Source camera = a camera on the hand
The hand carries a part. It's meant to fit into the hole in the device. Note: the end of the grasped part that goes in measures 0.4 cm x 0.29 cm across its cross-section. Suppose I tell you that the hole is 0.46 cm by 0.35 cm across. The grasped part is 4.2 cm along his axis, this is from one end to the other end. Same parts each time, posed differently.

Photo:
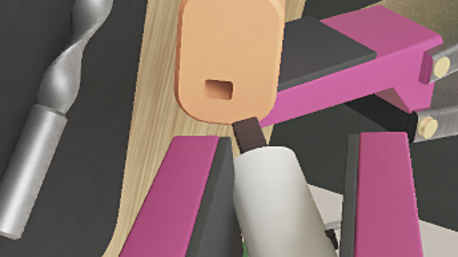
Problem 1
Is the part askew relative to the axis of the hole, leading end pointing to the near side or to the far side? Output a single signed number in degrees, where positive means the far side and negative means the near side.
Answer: -0.5
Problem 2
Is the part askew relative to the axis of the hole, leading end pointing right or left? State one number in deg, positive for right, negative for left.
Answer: -13.5
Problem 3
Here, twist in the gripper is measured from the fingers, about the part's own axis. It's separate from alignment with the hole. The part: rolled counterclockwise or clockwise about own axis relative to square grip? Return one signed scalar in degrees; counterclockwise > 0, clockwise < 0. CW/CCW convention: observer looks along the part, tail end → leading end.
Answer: 5.2
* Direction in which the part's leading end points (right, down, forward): [-0.27, -0.52, 0.81]

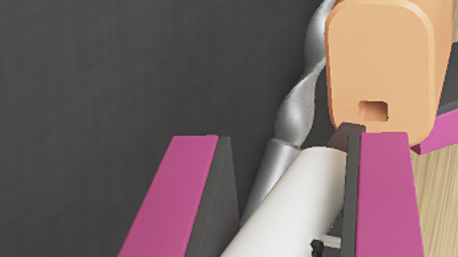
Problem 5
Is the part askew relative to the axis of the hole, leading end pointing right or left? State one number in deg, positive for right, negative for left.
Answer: 8.3
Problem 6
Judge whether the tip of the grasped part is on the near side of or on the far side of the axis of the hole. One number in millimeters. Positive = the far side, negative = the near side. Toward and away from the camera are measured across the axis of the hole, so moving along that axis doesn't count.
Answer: 2.5
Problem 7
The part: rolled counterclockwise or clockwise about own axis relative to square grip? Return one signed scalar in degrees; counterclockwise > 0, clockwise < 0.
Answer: -1.9
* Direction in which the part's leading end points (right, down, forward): [0.33, -0.46, 0.83]

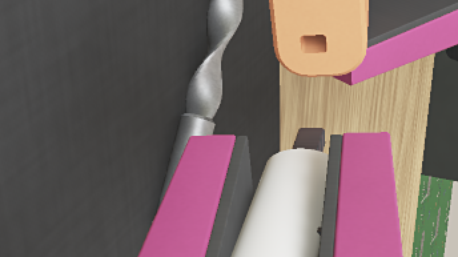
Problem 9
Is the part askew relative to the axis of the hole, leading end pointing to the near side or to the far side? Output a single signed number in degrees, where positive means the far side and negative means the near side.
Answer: 4.5
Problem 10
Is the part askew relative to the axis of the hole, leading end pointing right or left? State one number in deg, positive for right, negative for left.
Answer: 4.3
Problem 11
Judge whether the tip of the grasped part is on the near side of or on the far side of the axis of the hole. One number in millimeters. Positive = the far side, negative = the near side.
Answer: 2.2
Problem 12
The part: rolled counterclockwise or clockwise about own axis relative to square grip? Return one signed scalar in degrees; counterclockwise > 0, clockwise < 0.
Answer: -0.2
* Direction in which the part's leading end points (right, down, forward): [0.10, -0.40, 0.91]

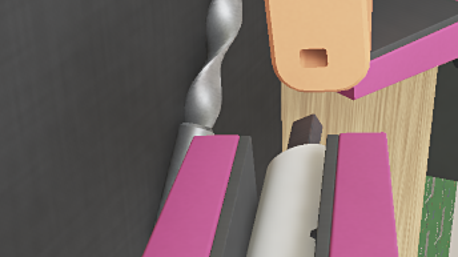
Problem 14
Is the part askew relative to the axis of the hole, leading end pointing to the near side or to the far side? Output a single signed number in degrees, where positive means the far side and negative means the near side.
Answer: -3.3
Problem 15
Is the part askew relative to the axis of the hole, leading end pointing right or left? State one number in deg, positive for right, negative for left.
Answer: 1.7
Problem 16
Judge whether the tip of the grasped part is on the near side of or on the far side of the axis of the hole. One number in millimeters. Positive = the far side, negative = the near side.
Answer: 2.4
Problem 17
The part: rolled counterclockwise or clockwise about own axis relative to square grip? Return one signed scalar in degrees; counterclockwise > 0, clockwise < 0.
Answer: 25.5
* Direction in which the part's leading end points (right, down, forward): [0.07, -0.53, 0.84]

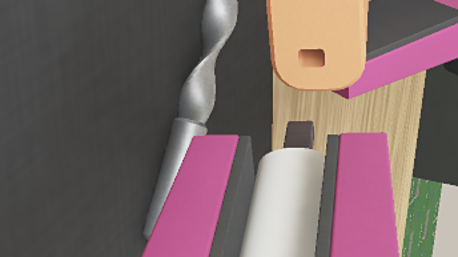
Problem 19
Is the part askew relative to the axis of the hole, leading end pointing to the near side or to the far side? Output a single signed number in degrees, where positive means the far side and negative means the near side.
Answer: 0.0
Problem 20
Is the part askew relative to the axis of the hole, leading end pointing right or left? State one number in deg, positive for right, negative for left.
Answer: 0.0
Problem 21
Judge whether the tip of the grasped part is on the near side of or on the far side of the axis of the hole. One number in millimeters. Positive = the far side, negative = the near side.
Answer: 0.0
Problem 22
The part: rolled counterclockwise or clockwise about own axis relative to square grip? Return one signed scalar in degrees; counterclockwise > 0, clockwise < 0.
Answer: 0.0
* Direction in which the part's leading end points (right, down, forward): [0.04, -0.49, 0.87]

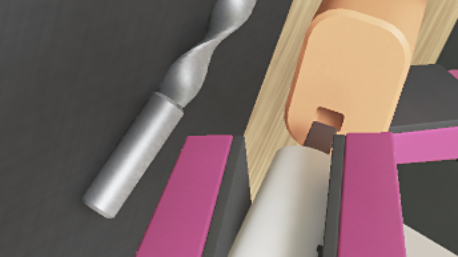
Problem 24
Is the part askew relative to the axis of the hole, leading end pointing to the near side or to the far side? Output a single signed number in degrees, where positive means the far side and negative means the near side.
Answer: -0.1
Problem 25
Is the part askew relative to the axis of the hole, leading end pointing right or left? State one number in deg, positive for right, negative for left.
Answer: 0.1
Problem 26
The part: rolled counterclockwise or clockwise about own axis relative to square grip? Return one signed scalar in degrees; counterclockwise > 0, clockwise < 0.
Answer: -17.8
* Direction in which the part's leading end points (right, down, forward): [0.17, -0.45, 0.88]
